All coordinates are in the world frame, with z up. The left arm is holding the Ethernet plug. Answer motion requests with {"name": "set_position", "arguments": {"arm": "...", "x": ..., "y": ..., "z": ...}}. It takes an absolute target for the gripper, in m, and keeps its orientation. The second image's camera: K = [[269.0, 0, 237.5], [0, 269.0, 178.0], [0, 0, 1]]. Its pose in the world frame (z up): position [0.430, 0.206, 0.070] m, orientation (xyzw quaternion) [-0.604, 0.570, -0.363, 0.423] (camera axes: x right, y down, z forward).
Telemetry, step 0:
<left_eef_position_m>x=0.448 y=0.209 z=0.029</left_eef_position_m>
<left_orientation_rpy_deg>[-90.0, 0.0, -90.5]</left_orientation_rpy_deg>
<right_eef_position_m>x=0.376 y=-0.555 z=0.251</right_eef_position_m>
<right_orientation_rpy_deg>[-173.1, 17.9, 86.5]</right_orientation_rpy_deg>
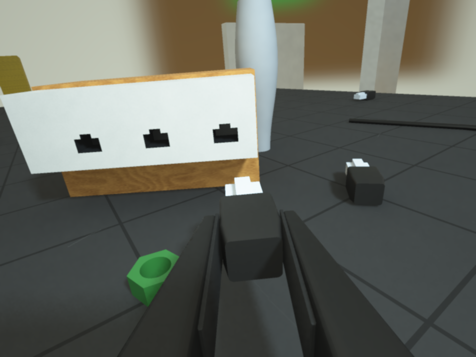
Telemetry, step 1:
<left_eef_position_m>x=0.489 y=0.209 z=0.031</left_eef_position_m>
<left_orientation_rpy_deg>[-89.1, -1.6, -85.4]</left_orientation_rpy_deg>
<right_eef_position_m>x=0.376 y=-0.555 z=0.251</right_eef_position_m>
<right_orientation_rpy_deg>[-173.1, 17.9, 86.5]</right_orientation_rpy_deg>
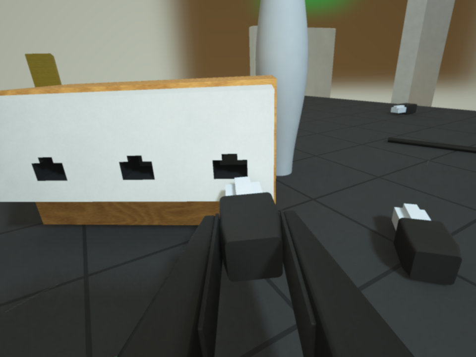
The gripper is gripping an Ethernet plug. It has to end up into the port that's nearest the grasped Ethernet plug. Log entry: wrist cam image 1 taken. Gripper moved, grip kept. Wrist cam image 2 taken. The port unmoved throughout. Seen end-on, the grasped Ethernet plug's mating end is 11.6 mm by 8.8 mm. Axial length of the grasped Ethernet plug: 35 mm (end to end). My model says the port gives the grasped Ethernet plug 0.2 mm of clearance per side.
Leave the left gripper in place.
{"name": "set_position", "arguments": {"arm": "left", "x": 0.489, "y": 0.209, "z": 0.031}}

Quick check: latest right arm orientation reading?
[-173.1, 17.9, 86.5]
